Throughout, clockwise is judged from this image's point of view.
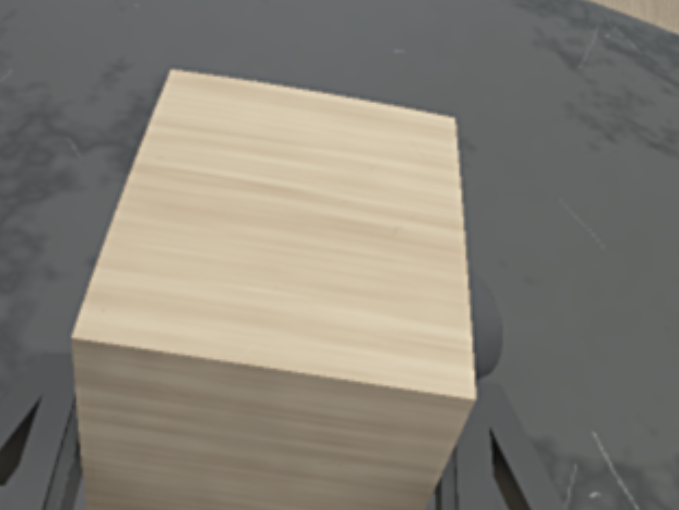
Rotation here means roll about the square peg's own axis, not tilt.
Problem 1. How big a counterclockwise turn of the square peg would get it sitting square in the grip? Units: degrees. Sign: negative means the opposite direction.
7
